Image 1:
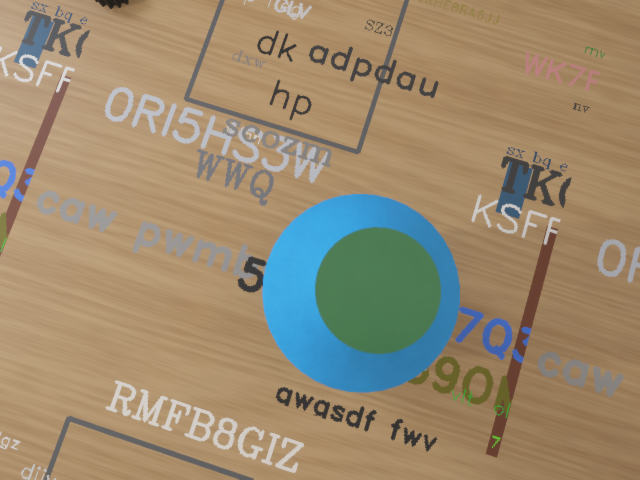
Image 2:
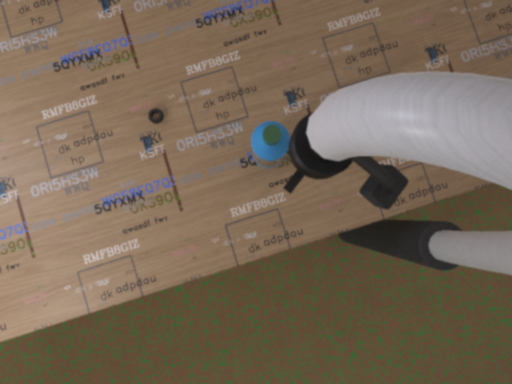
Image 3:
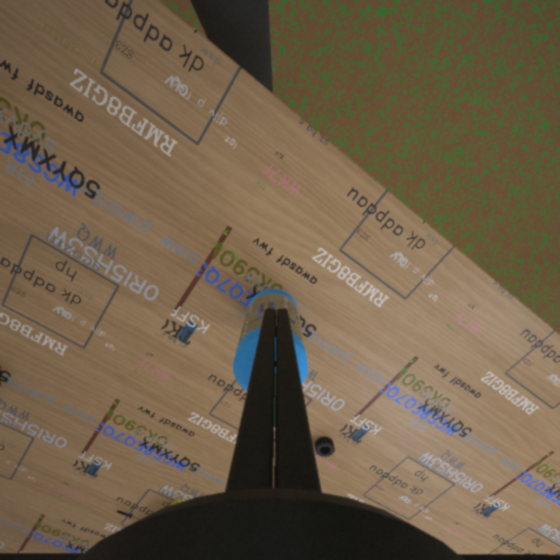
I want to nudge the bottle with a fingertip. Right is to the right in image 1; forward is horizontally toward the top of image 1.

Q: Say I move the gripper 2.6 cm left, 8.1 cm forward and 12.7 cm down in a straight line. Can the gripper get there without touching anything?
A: No
